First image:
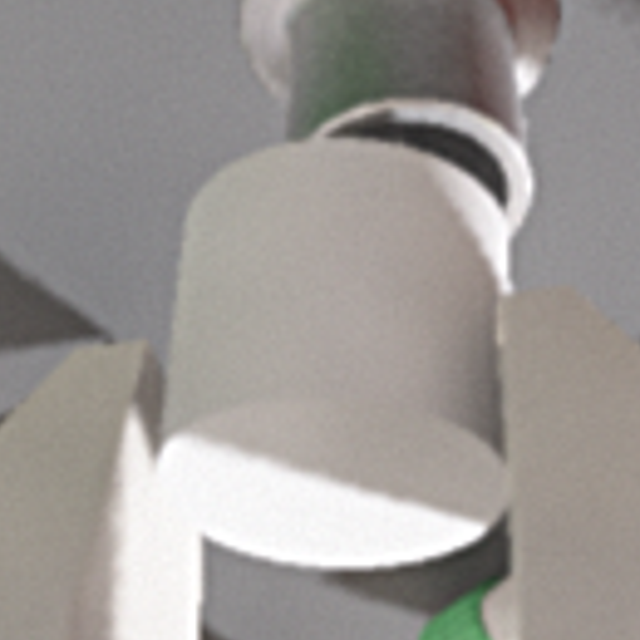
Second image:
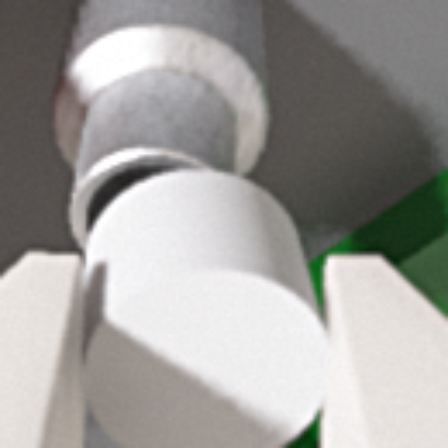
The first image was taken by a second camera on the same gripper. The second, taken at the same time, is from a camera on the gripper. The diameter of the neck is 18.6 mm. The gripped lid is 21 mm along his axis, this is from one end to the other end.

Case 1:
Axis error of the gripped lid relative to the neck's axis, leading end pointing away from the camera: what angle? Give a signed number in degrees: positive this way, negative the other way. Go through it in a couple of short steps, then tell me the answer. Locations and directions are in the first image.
If it were straight, the gripped lid would be seen about 45° from end-on
It's seen about 54° from end-on
Its back end leans 54 - 45 = 9° farther from the camera, so its leading end points closer to the camera
Answer: -9
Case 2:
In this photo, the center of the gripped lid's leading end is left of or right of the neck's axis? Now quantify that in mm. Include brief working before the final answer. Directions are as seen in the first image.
Leading end at [346, 237], neck at [408, 196]
Gap along the axis ≈ 5.3 mm
Pushed straight on, it lands at [345, 187]
Its miss has a component of 62.1 px left
Scale that way ≈ 13.38 px/mm
Offset = 62.1 / 13.38 = 4.6 mm
Answer: left, 4.6 mm
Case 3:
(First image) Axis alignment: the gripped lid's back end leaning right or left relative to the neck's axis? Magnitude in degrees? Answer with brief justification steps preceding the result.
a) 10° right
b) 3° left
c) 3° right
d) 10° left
Leading end at [346, 237]
20 mm back along its center line: [334, 479]
If it were straight, that would be at [349, 454]
The difference has a component of 16.6 px left
At about 15.39 px/mm, that's 16.6 / 15.39 = 1.1 mm
Its back end leans asin(1.1 / 20) = 3° that way, so its leading end points right
Answer: b
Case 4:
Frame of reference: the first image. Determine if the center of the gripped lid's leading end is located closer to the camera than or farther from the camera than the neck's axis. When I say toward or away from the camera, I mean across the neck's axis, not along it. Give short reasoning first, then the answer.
The first image: leading end at [346, 237], neck at [408, 196]
The second image: leading end at [193, 264], neck at [154, 221]
Let g be the gap along the axis, d the offset away from the first image's camera, and s the offset to the right in the first image
s ≈ -4.6 mm
In the first image it looks 2.7 mm out along the axis: 0.69 g + 0.72 d + 0.02 s = 2.7
In the second image it looks 4.5 mm out along the axis: 0.6 g - 0.8 d - 0.07 s = 4.5
Solving: g = 5.3 mm, d = -1.2 mm
Answer: closer
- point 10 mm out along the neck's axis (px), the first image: [412, 293]
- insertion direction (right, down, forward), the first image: [-0.01, -0.56, 0.83]
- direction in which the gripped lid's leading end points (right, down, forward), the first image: [0.04, -0.68, 0.74]
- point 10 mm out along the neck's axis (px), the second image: [150, 278]
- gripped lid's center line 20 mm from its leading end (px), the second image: [207, 371]
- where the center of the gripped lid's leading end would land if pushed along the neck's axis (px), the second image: [194, 235]
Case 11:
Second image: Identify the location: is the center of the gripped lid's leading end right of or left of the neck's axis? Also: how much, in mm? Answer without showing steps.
right, 4.5 mm
